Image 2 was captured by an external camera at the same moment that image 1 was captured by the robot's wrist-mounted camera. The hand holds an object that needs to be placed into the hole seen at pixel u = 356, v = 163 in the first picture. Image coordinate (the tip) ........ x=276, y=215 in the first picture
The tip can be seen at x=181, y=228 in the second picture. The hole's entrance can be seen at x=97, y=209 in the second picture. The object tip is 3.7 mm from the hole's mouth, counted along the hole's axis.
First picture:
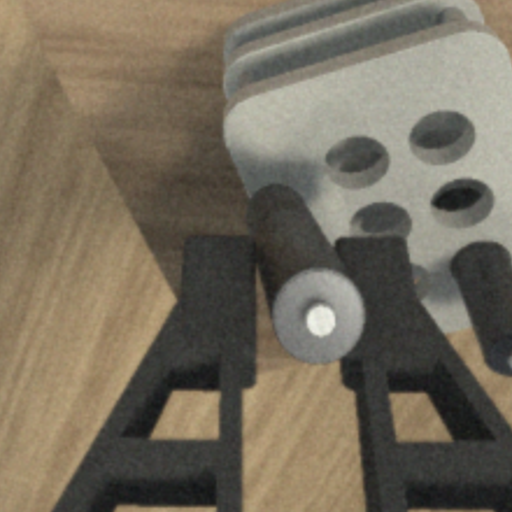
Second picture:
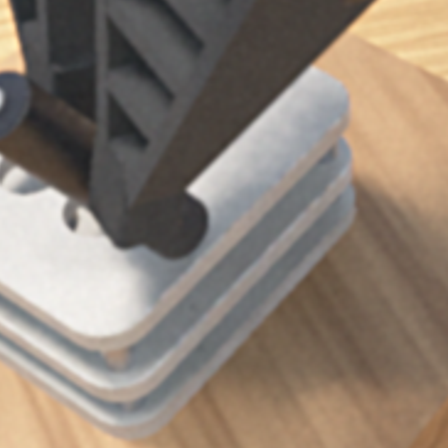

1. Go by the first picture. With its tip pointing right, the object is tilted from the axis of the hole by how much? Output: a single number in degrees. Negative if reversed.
-7

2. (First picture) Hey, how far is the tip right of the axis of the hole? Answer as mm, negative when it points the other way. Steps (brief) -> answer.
Tip at x=276, y=215, hole at x=356, y=163
Gap along the axis ≈ 3.7 mm
Pushed straight in, it lands at x=274, y=200
Its miss has a component of 86.9 px left
Scale that way ≈ 5.87 px/mm
Offset = 86.9 / 5.87 = 14.8 mm
=> -14.8

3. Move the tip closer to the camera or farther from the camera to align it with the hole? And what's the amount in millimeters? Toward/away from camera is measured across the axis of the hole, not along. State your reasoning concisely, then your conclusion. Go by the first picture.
The first picture: tip at x=276, y=215, hole at x=356, y=163
The second picture: tip at x=181, y=228, hole at x=97, y=209
Let g be the gap along the axis, d the offset away from the first picture's camera, and s the offset to the right in the first picture
s ≈ -14.8 mm
In the first picture it looks 5.4 mm out along the axis: 0.64 g + 0.77 d + 0.07 s = 5.4
In the second picture it looks 11.3 mm across the axis (right is positive): 0.9 d - 0.44 s = 11.3
Solving: g = 3.7 mm, d = 5.3 mm
=> closer, 5.3 mm

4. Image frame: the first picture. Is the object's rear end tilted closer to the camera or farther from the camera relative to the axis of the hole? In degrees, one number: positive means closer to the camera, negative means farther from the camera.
+28

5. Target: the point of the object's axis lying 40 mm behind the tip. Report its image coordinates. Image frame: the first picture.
x=313, y=303

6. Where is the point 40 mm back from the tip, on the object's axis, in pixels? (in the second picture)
x=14, y=117

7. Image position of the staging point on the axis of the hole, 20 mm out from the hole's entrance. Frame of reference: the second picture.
x=76, y=123

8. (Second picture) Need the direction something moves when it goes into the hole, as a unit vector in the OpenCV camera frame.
[0.01, 0.70, 0.72]

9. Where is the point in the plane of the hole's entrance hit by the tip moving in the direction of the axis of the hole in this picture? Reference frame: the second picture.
x=183, y=243

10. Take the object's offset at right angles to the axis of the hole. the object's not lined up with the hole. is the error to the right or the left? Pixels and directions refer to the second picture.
to the right

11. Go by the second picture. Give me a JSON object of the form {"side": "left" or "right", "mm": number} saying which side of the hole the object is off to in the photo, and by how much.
{"side": "right", "mm": 11.7}
